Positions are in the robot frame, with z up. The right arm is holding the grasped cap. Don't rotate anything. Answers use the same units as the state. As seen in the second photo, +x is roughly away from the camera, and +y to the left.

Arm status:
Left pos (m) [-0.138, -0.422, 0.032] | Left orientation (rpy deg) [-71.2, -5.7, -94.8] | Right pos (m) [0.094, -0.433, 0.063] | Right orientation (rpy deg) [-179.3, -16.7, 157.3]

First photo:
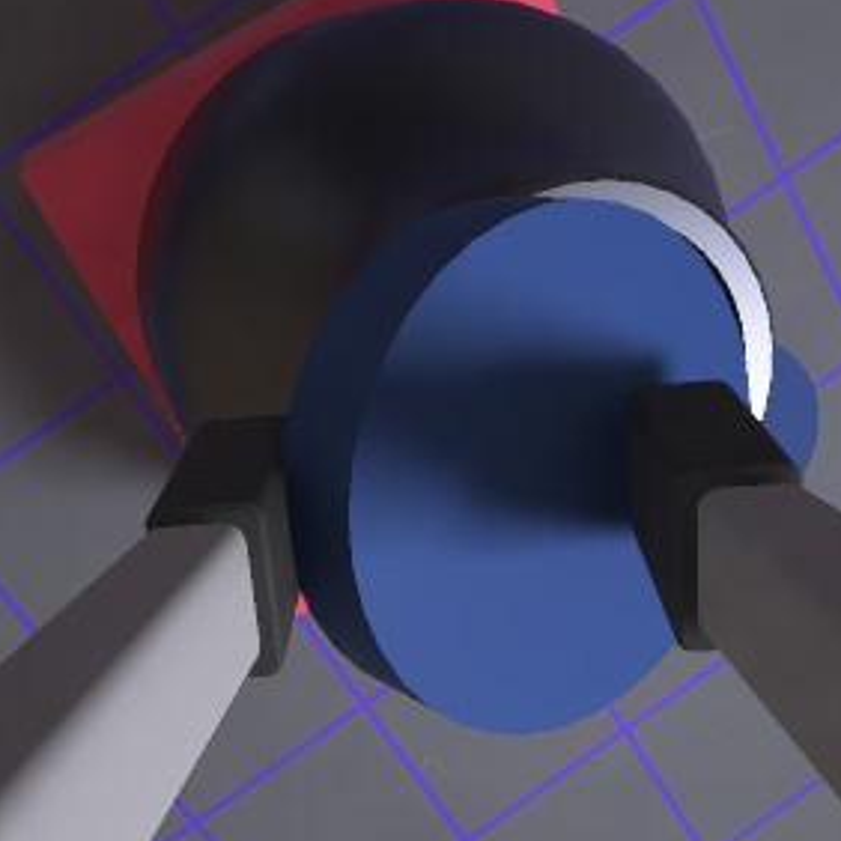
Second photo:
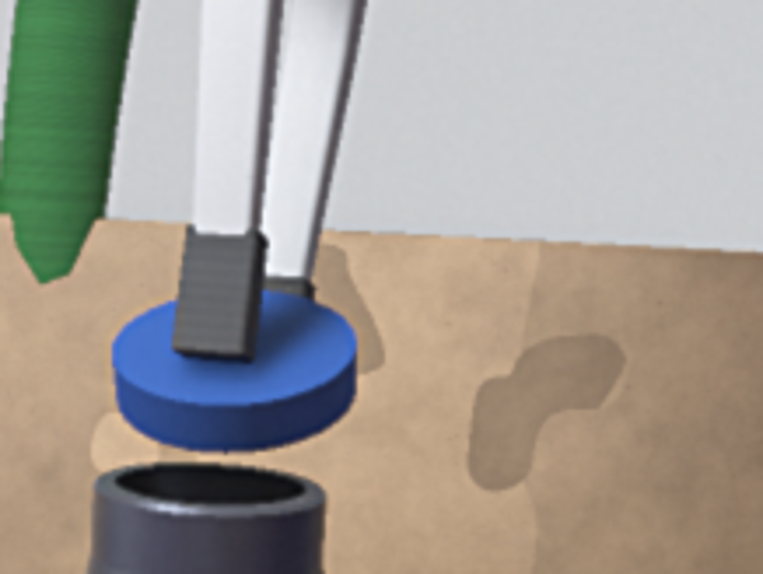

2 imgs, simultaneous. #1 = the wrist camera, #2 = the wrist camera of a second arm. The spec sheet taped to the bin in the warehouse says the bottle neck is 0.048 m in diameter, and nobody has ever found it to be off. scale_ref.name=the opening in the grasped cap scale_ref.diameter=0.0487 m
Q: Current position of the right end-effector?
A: [0.094, -0.433, 0.063]
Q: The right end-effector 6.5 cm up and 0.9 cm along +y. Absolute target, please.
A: [0.094, -0.424, 0.128]
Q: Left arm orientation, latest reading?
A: [-71.2, -5.7, -94.8]
